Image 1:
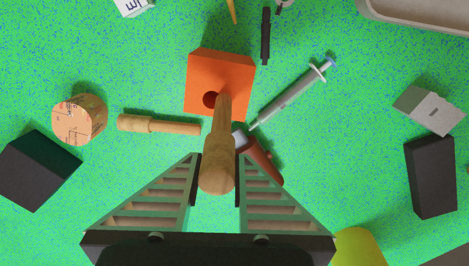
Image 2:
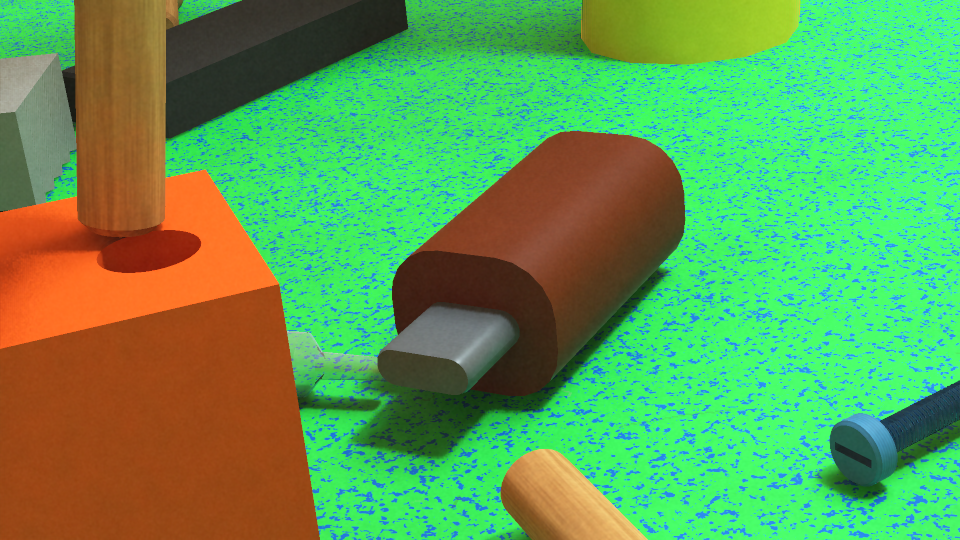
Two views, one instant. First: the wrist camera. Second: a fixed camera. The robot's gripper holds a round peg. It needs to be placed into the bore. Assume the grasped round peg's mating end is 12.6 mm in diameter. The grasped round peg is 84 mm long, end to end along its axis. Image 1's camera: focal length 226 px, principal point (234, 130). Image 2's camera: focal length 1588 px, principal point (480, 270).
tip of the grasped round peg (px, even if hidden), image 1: (223, 99)
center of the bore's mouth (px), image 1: (211, 100)
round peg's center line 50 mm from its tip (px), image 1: (220, 139)
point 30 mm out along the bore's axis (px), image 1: (208, 113)
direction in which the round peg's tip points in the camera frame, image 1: [0.01, -0.58, 0.81]
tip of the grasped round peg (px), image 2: (121, 226)
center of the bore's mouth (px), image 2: (149, 250)
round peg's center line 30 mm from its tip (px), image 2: (120, 23)
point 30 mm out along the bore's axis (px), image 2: (109, 47)
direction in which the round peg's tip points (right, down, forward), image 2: [-0.07, 0.94, 0.33]
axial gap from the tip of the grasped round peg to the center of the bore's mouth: 1 mm
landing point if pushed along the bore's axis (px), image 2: (122, 232)
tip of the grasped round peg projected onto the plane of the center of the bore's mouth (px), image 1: (223, 99)

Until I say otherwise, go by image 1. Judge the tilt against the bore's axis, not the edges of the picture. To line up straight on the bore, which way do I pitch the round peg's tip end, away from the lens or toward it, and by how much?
Away from the lens, 10°

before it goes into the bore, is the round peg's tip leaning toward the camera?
yes

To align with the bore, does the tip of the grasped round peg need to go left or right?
left

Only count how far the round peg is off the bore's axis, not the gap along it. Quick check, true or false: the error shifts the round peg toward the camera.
True

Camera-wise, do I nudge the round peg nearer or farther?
farther

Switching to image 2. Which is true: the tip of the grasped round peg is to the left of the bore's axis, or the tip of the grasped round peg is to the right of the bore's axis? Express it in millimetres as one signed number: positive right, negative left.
-3

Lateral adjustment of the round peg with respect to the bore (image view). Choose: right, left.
Right
